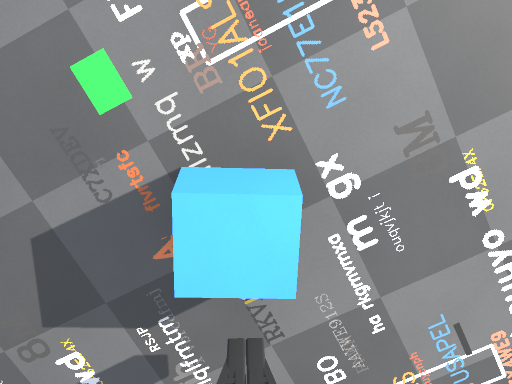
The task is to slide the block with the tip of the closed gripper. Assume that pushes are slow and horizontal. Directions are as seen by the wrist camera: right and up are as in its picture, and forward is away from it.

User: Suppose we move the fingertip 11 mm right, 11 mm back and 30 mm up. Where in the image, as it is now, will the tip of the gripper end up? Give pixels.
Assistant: (278, 264)

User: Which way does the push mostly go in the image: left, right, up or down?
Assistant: up

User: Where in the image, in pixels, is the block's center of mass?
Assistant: (236, 230)

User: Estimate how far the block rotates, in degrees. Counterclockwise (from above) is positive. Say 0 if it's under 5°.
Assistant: 20

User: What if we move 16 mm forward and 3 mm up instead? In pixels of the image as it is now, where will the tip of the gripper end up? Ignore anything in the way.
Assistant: (246, 328)
